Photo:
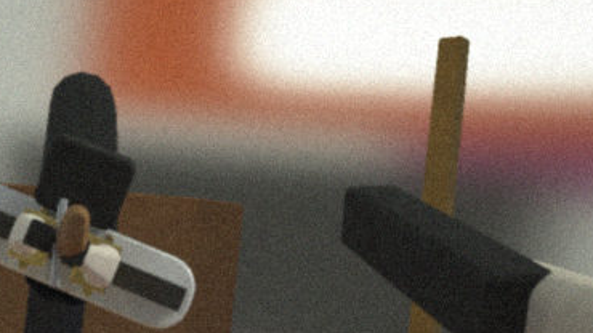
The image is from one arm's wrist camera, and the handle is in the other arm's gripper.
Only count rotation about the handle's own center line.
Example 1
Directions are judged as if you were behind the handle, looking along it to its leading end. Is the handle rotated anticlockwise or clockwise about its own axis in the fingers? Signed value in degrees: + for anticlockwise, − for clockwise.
-17

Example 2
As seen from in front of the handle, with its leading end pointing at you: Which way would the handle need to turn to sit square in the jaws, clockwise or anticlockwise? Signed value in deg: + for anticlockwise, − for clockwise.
-17

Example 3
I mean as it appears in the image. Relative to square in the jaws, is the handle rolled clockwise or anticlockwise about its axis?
Anticlockwise

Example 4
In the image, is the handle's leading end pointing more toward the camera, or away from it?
Toward

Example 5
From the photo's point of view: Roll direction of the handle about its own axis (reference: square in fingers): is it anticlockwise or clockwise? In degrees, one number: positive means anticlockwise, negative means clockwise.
17
